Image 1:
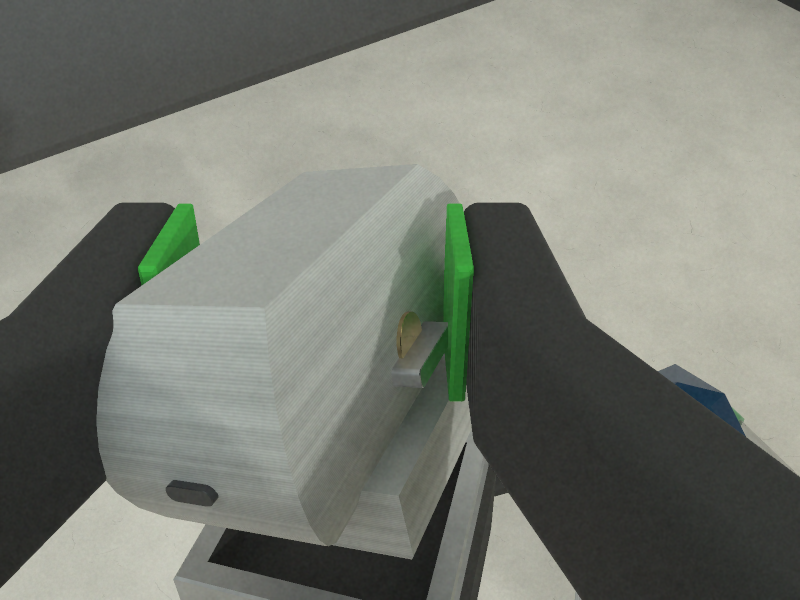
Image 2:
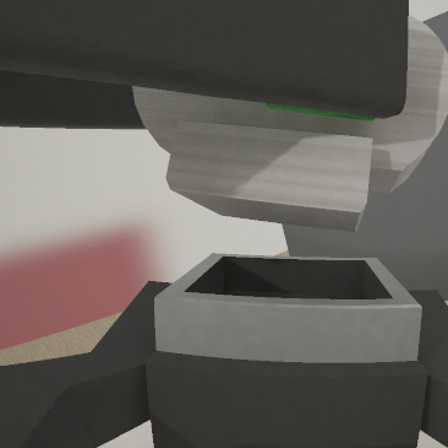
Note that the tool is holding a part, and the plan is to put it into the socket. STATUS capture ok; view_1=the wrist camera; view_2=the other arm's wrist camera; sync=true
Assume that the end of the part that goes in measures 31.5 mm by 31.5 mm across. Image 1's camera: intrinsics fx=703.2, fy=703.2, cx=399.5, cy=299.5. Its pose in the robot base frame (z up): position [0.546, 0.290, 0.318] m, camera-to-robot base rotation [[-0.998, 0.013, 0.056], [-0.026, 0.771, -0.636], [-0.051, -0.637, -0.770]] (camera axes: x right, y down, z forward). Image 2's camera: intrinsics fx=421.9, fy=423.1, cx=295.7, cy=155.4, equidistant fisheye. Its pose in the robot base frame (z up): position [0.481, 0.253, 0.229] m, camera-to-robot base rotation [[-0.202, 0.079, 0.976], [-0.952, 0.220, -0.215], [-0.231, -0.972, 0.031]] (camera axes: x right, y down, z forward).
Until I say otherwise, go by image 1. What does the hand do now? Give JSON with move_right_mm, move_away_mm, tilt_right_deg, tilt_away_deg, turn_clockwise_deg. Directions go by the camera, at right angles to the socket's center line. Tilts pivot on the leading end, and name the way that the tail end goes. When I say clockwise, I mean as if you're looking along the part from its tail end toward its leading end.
{"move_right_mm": -1.6, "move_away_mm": 3.9, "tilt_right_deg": 9, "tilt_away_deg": -10, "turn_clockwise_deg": -6}
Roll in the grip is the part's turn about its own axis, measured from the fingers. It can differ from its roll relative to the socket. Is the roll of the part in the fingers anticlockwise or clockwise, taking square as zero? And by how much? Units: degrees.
Clockwise, 22°
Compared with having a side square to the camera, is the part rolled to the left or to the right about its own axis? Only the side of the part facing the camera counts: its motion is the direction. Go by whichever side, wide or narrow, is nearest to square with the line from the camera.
Left
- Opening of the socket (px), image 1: [347, 497]
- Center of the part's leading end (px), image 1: [355, 465]
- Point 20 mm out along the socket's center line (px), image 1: [339, 408]
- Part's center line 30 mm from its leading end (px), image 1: [306, 287]
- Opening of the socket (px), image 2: [291, 274]
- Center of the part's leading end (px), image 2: [275, 214]
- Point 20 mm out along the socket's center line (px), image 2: [293, 171]
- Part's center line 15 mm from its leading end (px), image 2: [287, 137]
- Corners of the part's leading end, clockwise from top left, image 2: [170, 189], [360, 212], [354, 232], [221, 215]
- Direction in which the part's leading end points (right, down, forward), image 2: [-0.13, 0.96, -0.26]
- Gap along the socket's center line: 12 mm
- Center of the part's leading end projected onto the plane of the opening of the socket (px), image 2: [274, 277]
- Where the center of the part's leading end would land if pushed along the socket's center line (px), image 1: [359, 515]
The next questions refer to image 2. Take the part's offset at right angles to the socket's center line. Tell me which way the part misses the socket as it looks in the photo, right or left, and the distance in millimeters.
Left, 3 millimeters
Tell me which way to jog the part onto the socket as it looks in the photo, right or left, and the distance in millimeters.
Right, 3 millimeters
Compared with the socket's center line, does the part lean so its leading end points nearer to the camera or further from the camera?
Nearer
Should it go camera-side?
No.
